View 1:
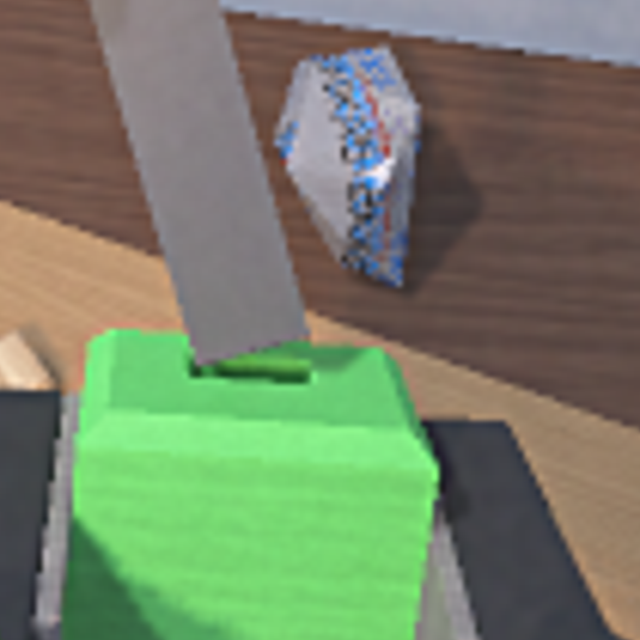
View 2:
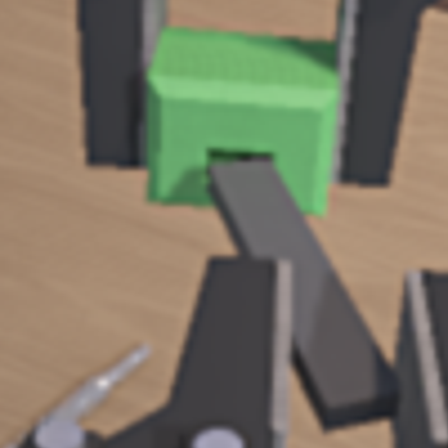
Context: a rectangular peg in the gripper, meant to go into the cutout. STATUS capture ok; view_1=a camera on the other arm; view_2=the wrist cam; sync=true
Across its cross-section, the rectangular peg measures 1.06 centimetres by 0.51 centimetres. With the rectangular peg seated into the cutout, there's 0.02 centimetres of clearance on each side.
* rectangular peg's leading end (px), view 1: (252, 345)
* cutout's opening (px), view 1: (251, 367)
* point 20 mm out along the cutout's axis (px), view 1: (273, 156)
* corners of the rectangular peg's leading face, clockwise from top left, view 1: (196, 353), (307, 323), (311, 338), (197, 369)
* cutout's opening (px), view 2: (238, 166)
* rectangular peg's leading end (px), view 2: (238, 173)
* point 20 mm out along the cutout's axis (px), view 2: (231, 230)
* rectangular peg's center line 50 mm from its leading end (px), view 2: (351, 388)
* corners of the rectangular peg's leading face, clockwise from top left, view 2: (207, 164), (270, 157), (268, 182), (206, 189)
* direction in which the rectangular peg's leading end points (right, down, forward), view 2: [-0.35, -0.56, 0.75]
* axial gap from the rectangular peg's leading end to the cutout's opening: 2.1 mm
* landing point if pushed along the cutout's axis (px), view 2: (239, 167)
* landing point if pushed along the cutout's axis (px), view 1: (250, 367)
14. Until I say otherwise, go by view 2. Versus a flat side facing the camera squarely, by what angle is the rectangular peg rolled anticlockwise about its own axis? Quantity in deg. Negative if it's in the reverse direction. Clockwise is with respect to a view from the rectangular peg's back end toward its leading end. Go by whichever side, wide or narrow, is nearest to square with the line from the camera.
-26
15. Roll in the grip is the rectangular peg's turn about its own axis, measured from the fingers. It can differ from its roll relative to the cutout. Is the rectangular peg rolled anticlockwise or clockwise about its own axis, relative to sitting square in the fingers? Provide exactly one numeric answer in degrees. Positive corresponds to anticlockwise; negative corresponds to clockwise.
-1
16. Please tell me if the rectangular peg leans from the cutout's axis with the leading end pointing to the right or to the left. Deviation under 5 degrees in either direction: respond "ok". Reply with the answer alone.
left
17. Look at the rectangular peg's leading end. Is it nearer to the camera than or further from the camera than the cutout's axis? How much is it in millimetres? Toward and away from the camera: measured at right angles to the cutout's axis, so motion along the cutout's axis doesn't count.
further, 0.1 mm
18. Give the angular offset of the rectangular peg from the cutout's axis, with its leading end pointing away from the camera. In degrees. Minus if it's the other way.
-5
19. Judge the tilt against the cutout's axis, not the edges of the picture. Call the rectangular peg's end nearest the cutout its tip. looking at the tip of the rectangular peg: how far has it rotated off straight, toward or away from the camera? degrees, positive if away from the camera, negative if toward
-5°
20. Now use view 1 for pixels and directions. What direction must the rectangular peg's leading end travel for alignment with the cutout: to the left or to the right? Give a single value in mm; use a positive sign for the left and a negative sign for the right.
-0.1
